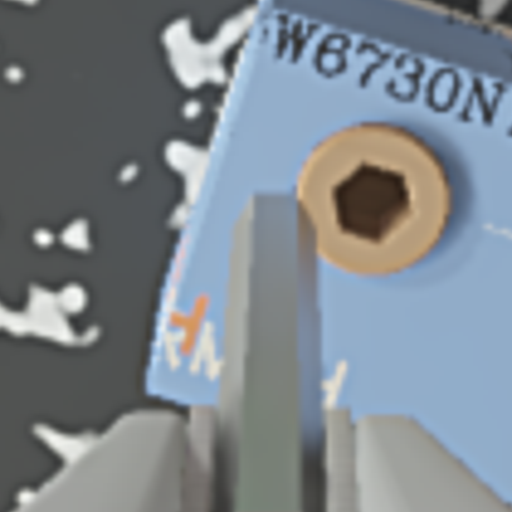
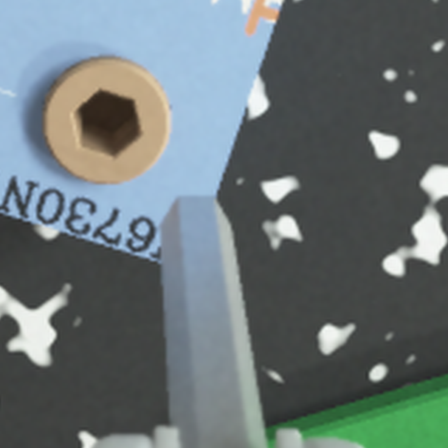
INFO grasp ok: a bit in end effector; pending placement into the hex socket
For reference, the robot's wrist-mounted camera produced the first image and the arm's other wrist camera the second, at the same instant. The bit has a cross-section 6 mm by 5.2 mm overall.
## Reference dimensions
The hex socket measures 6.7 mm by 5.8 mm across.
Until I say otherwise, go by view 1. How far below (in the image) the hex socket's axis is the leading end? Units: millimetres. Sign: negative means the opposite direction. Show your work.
Leading end at (274, 226), hex socket at (373, 203)
Gap along the axis ≈ 17.2 mm
Pushed straight in, it lands at (275, 166)
Its miss has a component of 36.6 px up in the image
Scale that way ≈ 12.43 px/mm
Offset = 36.6 / 12.43 = 2.9 mm
Answer: -2.9
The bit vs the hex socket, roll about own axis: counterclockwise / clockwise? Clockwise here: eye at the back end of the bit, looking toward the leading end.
Counterclockwise
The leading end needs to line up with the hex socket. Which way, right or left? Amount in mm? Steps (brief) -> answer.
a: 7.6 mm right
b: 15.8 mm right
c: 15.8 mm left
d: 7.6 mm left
Leading end at (274, 226), hex socket at (373, 203)
Gap along the axis ≈ 17.2 mm
Pushed straight in, it lands at (275, 166)
Its miss has a component of 97.9 px left
Scale that way ≈ 12.84 px/mm
Offset = 97.9 / 12.84 = 7.6 mm
Answer: a
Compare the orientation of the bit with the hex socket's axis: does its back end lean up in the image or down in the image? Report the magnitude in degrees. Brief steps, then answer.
Leading end at (274, 226)
50 mm back along its center line: (269, 496)
If it were straight, that would be at (269, 496)
The difference has a component of 0.0 px down in the image
At about 18.81 px/mm, that's 0.0 / 18.81 = 0.0 mm
Its back end leans asin(0.0 / 50) = 0° that way
Answer: 0°
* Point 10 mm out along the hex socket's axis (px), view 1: (378, 238)
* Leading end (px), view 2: (195, 223)
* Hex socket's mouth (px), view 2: (106, 123)
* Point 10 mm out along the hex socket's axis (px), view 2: (105, 160)
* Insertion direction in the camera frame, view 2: [0.01, -0.15, 0.99]
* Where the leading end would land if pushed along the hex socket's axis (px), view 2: (187, 154)
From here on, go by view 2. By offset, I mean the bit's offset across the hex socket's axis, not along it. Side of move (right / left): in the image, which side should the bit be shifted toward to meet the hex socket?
Left
